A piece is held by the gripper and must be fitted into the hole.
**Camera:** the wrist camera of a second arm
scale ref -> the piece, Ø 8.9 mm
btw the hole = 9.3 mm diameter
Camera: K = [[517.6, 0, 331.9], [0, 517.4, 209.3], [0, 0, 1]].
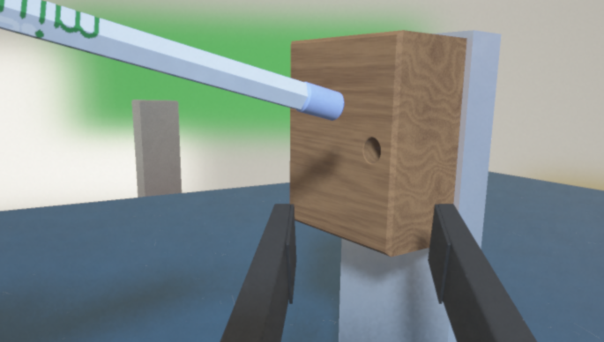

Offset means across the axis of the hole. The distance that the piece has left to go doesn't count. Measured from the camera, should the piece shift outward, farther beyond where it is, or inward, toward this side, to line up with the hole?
Outward

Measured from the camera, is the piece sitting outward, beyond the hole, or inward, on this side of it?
Inward

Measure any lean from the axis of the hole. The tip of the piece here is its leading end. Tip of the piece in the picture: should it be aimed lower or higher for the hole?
higher

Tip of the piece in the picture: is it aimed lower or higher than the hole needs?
lower

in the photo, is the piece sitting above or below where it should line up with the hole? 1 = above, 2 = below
1

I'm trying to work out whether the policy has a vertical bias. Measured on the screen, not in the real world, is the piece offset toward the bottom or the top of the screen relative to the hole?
Top
